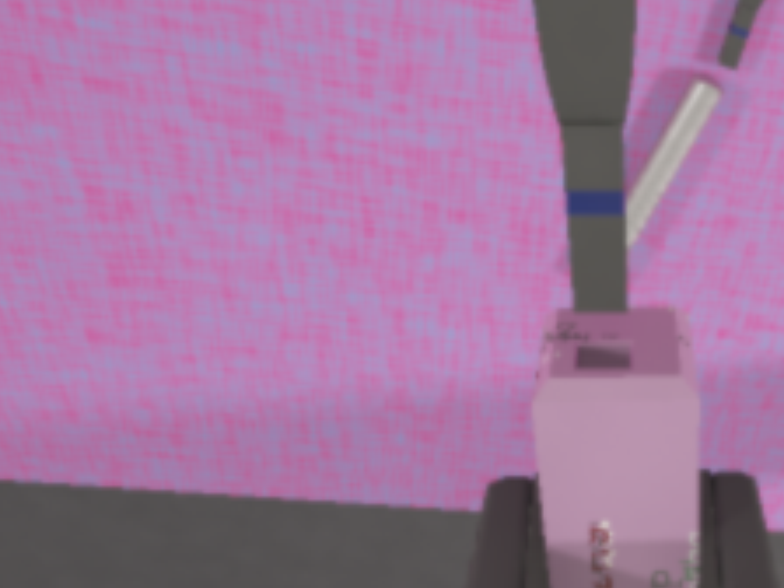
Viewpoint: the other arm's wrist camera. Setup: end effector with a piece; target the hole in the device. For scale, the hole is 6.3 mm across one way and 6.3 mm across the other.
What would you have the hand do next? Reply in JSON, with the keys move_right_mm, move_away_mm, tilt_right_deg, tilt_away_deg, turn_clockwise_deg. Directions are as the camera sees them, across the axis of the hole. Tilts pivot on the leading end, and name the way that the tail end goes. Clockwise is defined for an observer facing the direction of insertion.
{"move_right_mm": 0.0, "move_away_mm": 0.0, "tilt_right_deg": 0, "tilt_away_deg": 0, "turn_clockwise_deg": 0}

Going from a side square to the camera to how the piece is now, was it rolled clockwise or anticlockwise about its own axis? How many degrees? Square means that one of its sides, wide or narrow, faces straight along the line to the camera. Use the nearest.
Unclear from this view: somewhere between 15° clockwise and 15° anticlockwise. A closer look or another angle would help.

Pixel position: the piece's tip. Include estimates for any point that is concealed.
(601, 301)

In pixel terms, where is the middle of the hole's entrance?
(604, 355)

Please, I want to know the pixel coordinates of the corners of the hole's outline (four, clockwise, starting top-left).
(578, 343), (631, 342), (631, 367), (576, 368)

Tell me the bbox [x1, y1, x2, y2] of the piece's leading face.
[573, 290, 628, 314]

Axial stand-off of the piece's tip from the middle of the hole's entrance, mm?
7 mm

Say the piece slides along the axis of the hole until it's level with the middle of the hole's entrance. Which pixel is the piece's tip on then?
(604, 355)

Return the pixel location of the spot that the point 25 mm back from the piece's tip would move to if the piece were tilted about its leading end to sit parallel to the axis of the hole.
(589, 59)
